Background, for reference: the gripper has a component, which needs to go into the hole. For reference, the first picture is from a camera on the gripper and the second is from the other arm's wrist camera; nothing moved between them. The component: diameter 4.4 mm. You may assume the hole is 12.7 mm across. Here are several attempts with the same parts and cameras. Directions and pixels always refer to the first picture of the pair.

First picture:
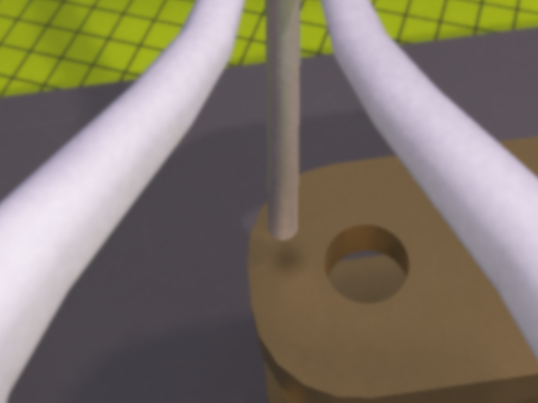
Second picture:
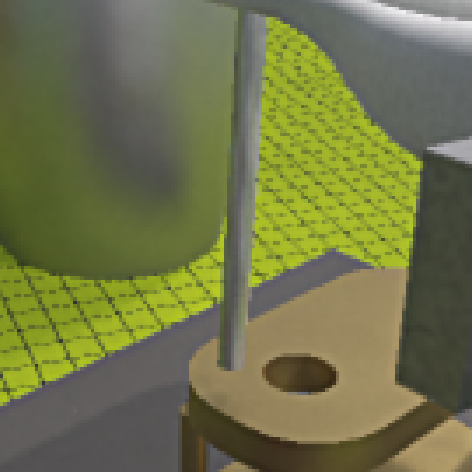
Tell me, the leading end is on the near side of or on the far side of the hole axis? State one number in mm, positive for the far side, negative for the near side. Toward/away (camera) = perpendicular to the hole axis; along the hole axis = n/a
4
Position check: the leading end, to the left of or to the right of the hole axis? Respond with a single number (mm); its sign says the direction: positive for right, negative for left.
-12
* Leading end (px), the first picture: [282, 227]

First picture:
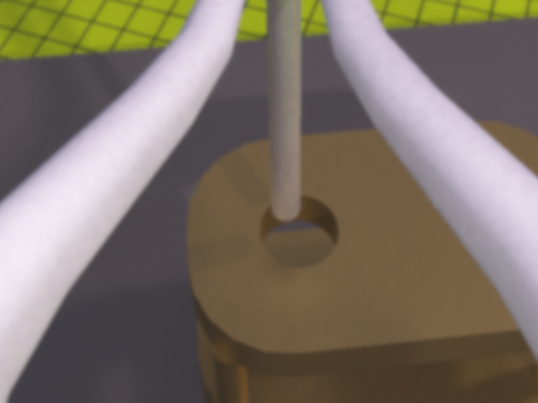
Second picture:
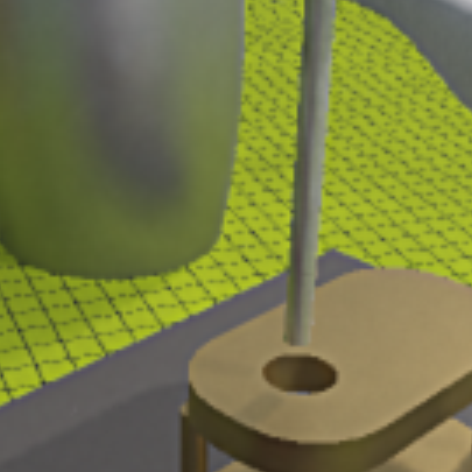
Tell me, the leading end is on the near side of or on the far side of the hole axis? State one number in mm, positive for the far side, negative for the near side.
-1
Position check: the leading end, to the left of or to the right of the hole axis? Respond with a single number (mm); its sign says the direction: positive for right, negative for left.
-2
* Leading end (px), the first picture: [285, 207]

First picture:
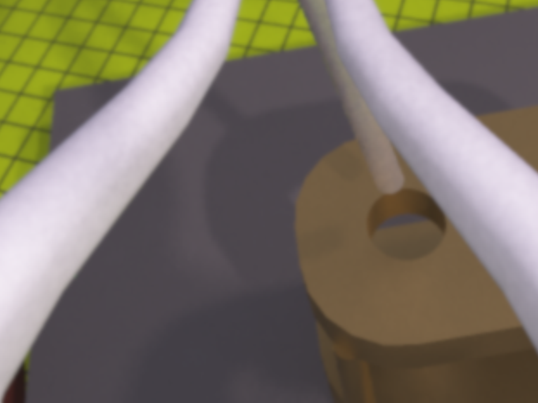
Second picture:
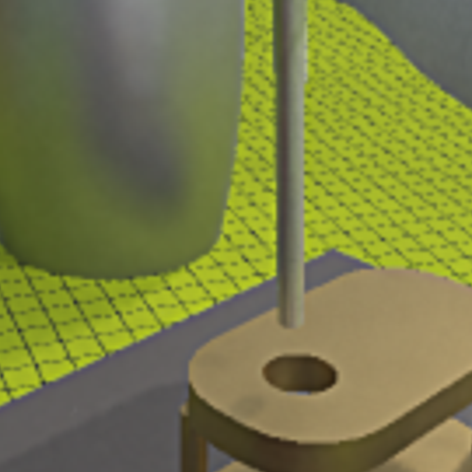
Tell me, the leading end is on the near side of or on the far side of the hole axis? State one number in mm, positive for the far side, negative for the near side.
1
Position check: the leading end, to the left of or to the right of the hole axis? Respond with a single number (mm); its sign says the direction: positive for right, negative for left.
-2
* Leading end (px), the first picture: [389, 180]

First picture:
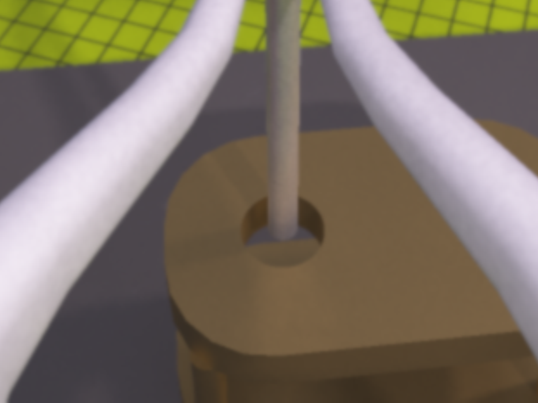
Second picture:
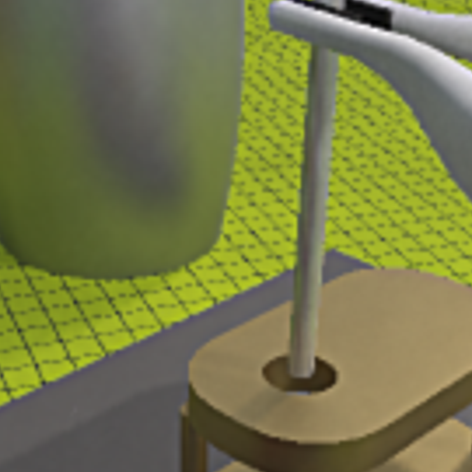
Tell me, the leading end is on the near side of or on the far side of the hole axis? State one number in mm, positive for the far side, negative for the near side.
0
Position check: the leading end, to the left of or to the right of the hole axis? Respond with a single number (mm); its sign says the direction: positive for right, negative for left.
0
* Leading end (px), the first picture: [282, 227]

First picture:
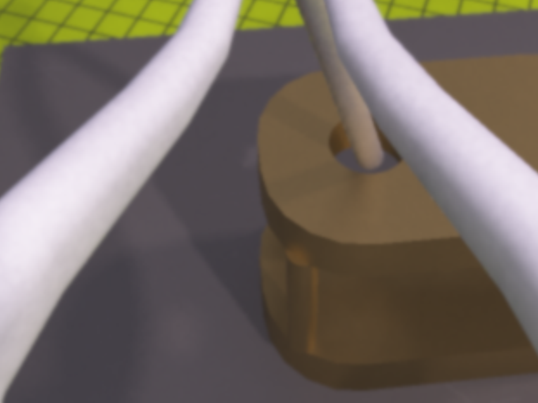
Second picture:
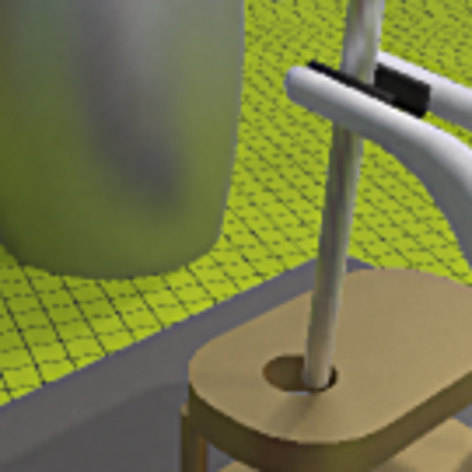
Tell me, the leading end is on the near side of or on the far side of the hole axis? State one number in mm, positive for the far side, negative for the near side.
-4
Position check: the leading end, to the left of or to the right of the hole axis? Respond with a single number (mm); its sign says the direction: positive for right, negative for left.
0
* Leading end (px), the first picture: [369, 156]
